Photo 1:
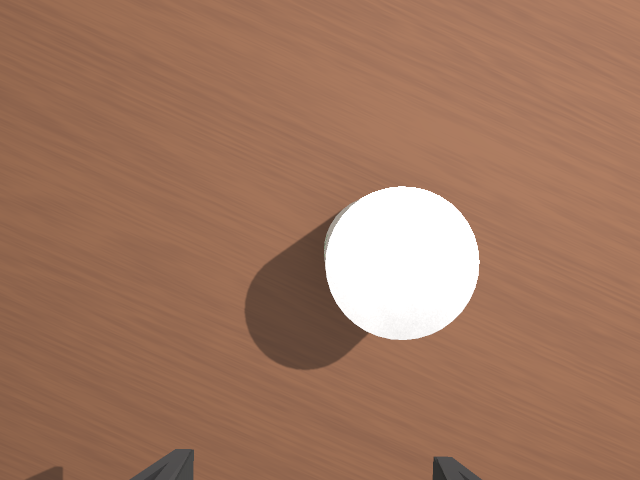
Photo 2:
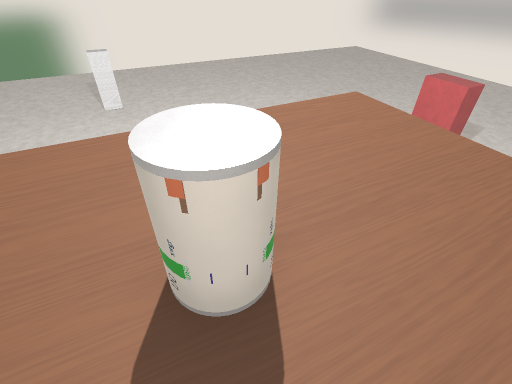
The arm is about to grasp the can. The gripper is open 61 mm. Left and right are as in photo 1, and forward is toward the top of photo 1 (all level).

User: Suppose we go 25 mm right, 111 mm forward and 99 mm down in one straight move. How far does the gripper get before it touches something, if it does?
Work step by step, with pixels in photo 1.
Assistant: Path of the gripper's tip: (313, 470) to (375, 110)
Height above the table: 235 mm to 136 mm
Nothing is in the way.
Answer: All the way
